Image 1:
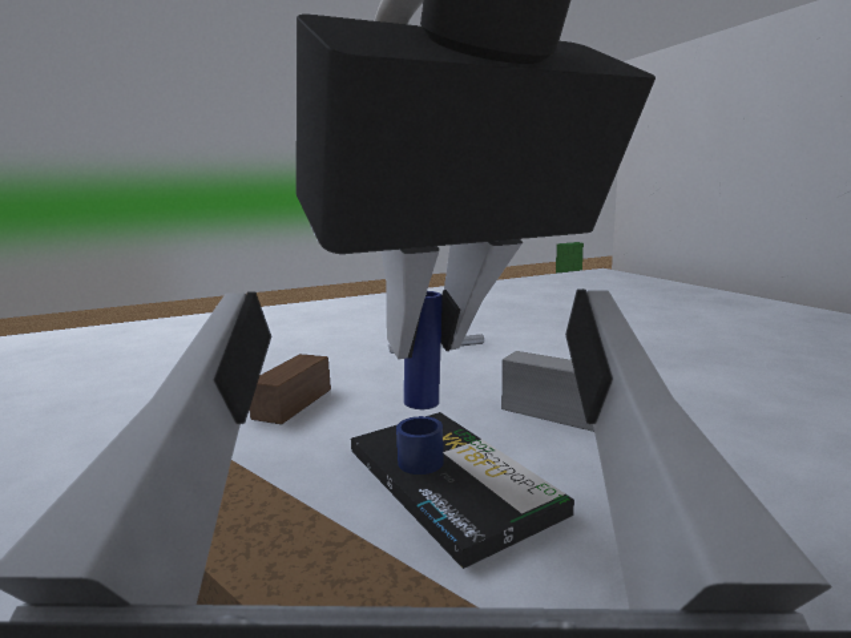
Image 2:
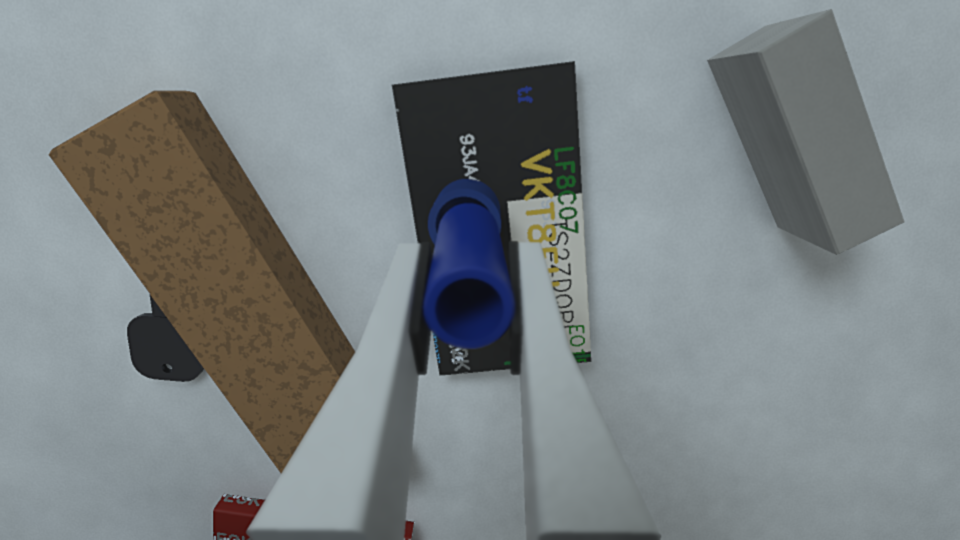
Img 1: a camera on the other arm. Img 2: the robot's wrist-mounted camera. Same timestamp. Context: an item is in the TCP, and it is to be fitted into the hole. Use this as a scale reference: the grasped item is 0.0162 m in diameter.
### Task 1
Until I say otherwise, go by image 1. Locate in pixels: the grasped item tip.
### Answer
(421, 402)
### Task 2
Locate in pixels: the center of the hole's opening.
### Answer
(419, 426)
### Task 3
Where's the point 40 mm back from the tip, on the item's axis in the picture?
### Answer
(423, 316)
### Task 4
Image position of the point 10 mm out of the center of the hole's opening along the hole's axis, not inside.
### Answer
(418, 406)
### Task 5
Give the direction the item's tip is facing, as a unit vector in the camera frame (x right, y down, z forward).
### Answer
[-0.02, 0.97, 0.25]
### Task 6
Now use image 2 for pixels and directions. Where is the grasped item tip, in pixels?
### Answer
(468, 232)
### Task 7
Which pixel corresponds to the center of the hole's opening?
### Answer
(464, 225)
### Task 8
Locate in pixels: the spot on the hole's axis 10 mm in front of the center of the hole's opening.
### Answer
(462, 234)
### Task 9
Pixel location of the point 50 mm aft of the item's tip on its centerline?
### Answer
(469, 309)
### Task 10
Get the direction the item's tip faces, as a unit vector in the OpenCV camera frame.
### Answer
[-0.02, -0.34, 0.94]
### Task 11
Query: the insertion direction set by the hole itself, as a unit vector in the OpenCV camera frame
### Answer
[0.03, -0.33, 0.94]
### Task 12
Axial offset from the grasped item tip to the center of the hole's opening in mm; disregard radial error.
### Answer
11.2 mm
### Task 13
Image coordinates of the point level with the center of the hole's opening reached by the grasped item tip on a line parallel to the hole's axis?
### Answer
(470, 222)
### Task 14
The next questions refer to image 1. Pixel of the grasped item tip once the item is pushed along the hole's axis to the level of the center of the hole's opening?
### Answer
(422, 425)
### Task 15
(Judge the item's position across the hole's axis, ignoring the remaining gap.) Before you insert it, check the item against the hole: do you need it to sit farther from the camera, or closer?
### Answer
Closer
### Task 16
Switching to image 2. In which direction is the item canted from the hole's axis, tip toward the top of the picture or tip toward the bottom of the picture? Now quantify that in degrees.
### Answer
up, 0.8°
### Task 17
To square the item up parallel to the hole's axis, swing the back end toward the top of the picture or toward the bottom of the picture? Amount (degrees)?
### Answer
up, 0.8°
